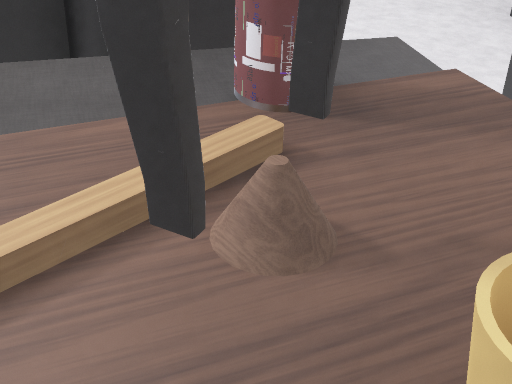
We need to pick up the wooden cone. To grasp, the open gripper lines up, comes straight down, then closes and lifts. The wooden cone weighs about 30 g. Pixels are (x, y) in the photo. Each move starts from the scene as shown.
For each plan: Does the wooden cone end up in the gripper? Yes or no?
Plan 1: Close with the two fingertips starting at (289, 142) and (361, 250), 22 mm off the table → No
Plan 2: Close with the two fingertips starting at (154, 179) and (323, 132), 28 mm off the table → No
